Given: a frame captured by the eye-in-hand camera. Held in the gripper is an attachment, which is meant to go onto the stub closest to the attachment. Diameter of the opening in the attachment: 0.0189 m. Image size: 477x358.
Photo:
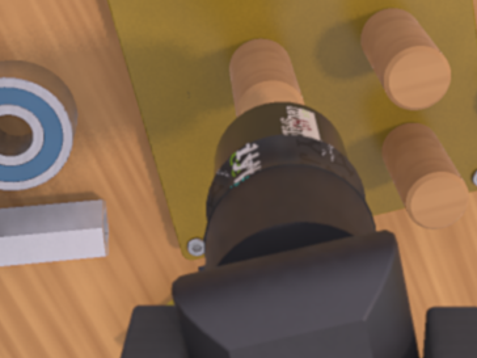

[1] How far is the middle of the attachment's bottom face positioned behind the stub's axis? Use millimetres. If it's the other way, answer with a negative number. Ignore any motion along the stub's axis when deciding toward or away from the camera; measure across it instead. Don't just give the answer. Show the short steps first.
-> Leading end at (280, 163), stub at (271, 114)
Gap along the axis ≈ 34.1 mm
Pushed straight on, it lands at (267, 105)
Its miss has a component of 9.8 px toward the viewer
Scale that way ≈ 3.48 px/mm
Offset = 9.8 / 3.48 = 2.8 mm
Answer: -2.8
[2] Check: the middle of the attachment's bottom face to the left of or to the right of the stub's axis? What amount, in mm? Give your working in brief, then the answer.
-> Leading end at (280, 163), stub at (271, 114)
Gap along the axis ≈ 34.1 mm
Pushed straight on, it lands at (267, 105)
Its miss has a component of 2.0 px to the left
Scale that way ≈ 3.81 px/mm
Offset = 2.0 / 3.81 = 0.5 mm
Answer: Left, 0.5 mm
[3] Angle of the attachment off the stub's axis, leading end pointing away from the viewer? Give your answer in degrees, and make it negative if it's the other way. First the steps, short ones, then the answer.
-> Leading end at (280, 163)
50 mm back along its center line: (294, 270)
If it were straight, that would be at (309, 287)
The difference has a component of 18.9 px toward the viewer
At about 4.7 px/mm, that's 18.9 / 4.7 = 4.0 mm
Its rear end leans asin(4.0 / 50) = 5° that way, so its leading end points away from the viewer
Answer: 5
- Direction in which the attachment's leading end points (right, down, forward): [-0.09, -0.30, 0.95]
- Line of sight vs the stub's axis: 24°
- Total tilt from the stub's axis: 5°
